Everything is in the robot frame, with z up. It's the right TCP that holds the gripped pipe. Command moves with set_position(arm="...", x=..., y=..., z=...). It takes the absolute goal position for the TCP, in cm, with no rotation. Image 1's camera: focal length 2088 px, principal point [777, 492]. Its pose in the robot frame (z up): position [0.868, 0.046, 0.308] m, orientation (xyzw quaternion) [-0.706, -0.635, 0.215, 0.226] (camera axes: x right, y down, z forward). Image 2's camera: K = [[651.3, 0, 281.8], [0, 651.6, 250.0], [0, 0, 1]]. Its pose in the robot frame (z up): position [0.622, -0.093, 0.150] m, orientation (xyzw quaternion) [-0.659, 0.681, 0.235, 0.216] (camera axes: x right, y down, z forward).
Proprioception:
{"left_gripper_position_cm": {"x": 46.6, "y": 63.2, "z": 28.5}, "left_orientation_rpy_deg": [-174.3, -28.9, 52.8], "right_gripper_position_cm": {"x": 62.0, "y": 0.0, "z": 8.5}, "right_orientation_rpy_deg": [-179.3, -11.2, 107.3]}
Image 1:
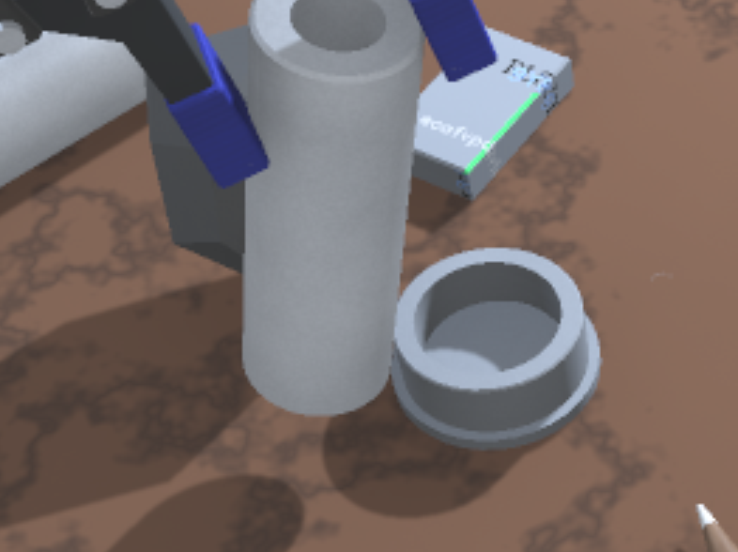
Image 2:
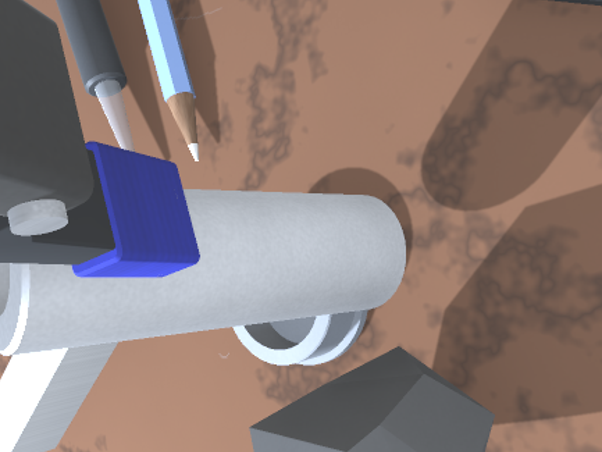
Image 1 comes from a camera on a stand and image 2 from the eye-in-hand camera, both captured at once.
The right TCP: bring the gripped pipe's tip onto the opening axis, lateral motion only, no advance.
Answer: set_position(arm="right", x=60.8, y=3.0, z=8.5)
